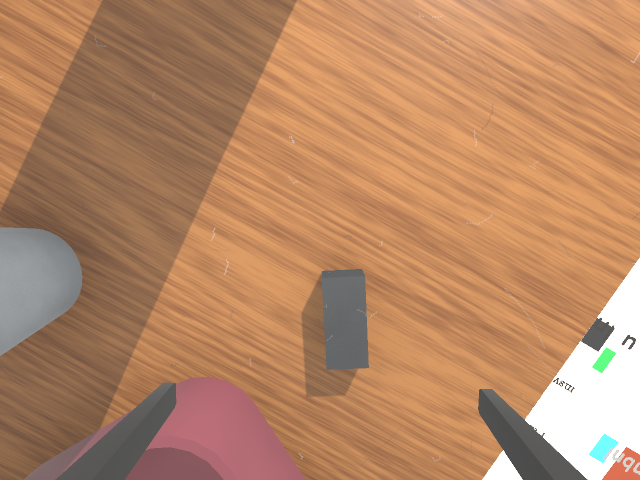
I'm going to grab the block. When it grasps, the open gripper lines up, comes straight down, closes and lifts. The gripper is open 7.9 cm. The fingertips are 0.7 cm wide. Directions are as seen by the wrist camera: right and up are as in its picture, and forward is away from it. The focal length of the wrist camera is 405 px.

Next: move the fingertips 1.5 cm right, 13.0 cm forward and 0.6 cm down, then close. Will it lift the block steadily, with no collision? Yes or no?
Yes

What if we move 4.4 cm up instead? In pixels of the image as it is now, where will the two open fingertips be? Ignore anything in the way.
(176, 225) and (478, 229)

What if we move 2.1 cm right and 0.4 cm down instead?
(257, 409) and (560, 415)

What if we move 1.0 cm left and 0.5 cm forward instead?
(146, 386) and (435, 392)

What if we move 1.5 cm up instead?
(176, 338) and (478, 343)

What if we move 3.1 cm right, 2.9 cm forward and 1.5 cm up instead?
(299, 316) and (538, 320)

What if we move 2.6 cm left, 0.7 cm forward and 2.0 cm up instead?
(94, 311) and (375, 316)
